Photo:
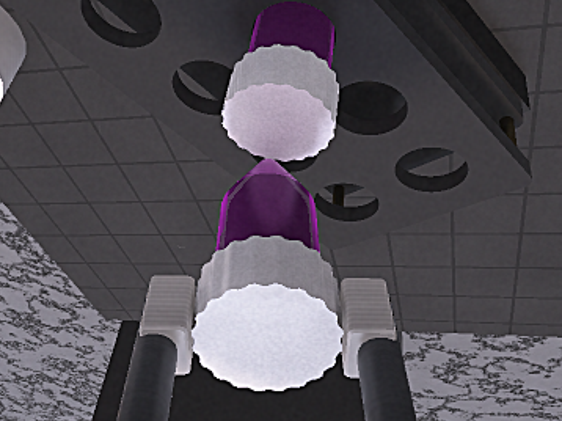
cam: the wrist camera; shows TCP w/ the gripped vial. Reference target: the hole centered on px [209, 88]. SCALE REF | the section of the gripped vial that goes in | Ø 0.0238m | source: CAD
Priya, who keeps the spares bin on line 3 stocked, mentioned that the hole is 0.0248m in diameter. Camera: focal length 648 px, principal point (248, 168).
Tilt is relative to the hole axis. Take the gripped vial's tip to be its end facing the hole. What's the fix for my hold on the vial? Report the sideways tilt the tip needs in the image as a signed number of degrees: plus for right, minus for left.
4°
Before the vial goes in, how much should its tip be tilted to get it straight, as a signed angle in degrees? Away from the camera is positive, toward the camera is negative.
-20°
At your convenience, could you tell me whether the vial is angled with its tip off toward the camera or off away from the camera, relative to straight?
Away
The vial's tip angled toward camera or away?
away
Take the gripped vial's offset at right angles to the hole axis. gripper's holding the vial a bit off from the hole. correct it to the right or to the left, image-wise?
to the left
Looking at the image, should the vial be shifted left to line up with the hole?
Yes
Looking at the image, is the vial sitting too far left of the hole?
No
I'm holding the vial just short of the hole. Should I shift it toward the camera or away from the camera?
I should shift it away from the camera.
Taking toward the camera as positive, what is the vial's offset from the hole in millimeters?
14 mm
